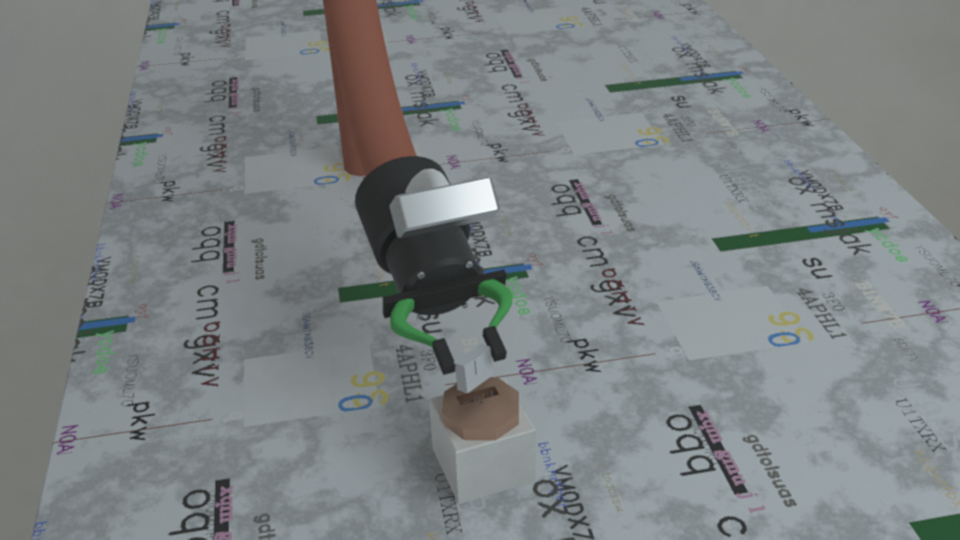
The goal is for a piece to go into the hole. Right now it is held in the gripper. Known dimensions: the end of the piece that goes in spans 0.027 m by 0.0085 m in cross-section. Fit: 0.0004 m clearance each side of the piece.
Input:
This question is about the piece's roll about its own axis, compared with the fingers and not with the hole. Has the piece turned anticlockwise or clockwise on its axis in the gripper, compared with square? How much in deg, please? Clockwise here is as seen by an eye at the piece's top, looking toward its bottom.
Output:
Anticlockwise, 31°

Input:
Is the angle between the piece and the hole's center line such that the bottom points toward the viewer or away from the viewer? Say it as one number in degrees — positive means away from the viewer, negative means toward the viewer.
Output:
-10

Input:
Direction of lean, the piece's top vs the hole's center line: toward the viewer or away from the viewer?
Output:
Away

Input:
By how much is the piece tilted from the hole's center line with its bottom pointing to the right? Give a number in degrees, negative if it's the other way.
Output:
+3

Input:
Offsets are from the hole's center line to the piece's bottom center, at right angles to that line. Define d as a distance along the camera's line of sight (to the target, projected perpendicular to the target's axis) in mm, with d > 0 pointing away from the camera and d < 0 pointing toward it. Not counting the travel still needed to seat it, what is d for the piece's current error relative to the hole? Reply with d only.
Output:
2.9

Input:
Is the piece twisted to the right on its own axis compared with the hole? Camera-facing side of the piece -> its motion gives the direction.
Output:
Yes

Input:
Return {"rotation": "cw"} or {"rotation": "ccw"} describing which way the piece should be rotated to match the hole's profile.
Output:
{"rotation": "cw"}
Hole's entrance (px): [477, 395]
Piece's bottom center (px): [475, 382]
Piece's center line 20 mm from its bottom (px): [472, 356]
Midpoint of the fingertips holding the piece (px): [475, 363]
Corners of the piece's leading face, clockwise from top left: [457, 390], [483, 371], [493, 375], [467, 393]
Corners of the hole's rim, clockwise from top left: [455, 396], [494, 385], [499, 394], [460, 405]
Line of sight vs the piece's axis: 59°
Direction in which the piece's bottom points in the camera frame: [0.08, 0.90, 0.42]
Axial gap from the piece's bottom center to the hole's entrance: 8.9 mm
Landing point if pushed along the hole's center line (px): [476, 392]
